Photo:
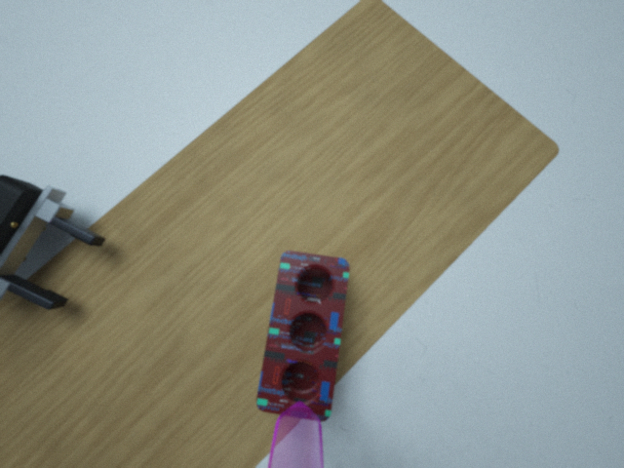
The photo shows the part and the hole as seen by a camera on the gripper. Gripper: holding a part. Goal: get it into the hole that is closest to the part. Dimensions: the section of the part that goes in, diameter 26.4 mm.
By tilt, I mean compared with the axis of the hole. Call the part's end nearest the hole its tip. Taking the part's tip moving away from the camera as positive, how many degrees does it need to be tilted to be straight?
11°

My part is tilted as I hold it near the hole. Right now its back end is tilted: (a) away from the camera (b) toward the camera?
a

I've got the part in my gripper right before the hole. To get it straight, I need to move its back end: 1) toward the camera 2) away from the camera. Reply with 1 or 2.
1

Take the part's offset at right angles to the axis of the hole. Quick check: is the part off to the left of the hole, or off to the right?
It's off to the right.

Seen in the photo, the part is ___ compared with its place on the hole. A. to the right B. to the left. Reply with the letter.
A

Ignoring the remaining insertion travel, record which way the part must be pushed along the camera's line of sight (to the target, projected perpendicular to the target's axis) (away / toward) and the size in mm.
Toward, 4.1 mm

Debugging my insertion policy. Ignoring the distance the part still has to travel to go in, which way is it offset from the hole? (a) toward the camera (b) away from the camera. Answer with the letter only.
b

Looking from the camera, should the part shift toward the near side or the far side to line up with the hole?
Near side

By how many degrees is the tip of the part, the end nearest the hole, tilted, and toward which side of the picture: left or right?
3° to the left

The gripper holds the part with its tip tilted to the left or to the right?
The tip is tilted to the left.

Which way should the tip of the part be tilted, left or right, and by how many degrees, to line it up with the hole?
Right, 3 degrees
